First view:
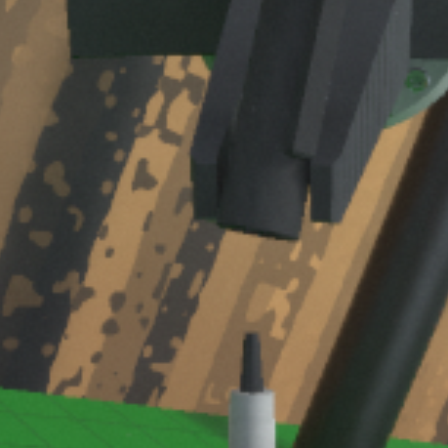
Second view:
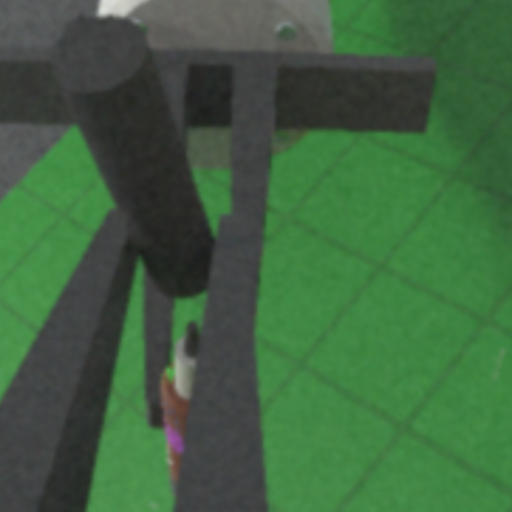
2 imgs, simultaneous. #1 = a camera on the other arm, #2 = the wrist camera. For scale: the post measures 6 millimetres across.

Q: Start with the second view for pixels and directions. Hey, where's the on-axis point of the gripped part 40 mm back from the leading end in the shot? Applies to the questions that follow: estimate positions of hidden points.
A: [111, 85]

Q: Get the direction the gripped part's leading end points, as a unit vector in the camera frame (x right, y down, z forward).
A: [0.10, 0.52, 0.85]

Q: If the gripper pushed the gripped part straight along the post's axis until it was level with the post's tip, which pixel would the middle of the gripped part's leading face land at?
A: [187, 313]

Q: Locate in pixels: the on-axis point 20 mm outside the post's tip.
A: [189, 247]

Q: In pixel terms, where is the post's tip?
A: [192, 326]

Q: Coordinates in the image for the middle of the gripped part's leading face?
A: [185, 267]

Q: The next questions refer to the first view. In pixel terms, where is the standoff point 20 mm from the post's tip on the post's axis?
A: [253, 167]

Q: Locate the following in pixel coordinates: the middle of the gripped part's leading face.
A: [257, 233]

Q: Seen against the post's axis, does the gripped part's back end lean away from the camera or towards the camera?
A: away

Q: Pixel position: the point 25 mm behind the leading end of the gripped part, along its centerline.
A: [298, 31]

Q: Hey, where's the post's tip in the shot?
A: [251, 333]

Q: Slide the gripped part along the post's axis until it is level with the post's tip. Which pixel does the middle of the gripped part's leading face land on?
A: [256, 335]

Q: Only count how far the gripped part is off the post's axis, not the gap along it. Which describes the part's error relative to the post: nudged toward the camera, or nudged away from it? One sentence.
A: It's nudged toward the camera.

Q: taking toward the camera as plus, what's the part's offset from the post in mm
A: +2.3 mm

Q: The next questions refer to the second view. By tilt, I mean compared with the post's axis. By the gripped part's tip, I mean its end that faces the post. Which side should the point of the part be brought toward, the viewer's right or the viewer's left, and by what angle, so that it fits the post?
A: The viewer's left, 10°

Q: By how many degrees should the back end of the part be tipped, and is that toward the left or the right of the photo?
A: 10°, toward the right.
